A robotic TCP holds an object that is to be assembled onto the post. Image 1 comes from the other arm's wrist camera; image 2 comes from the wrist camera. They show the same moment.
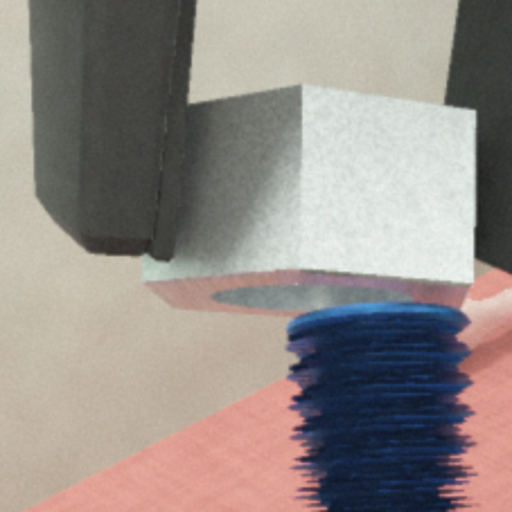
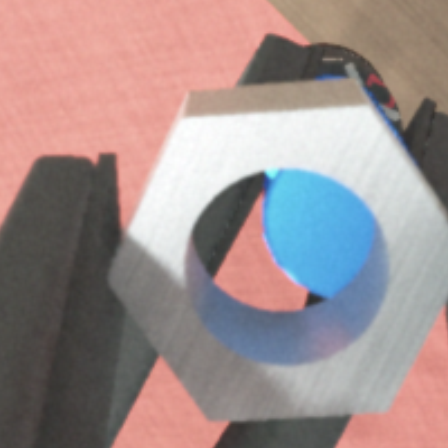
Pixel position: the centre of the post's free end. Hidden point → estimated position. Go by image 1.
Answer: (376, 318)
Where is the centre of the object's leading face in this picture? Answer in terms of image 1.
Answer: (311, 298)
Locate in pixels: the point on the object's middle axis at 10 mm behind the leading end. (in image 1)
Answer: (313, 178)
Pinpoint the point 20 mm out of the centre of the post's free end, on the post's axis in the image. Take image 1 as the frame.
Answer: (365, 86)
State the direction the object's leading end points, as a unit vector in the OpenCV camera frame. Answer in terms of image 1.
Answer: [-0.01, 1.00, -0.01]
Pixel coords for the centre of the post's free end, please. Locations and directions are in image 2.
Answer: (347, 218)
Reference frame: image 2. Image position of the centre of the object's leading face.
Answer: (281, 222)
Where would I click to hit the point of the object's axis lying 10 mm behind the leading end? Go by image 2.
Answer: (285, 254)
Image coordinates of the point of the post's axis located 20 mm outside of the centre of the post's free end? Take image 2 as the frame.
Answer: (358, 268)
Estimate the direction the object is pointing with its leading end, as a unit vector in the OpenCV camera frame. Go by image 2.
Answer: [0.06, -0.15, 0.99]
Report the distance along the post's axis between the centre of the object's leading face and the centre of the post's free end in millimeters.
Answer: 1.5 mm
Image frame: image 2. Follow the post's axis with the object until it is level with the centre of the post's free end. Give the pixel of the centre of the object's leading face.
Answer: (282, 219)
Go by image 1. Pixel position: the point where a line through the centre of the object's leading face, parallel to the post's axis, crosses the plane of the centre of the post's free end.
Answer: (312, 316)
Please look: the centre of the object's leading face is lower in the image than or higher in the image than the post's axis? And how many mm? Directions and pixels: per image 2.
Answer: Lower, 0.2 mm
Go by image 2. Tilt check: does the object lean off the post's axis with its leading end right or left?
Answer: Left
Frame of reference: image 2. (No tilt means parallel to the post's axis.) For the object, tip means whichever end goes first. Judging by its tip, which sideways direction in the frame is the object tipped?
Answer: Left
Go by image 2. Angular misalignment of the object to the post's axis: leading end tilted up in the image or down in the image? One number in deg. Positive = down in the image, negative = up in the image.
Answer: -4
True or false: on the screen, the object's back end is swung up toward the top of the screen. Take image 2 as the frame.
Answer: False
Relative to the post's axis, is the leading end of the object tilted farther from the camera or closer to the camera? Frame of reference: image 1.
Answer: Farther
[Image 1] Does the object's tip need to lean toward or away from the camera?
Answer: It needs to lean toward the camera.
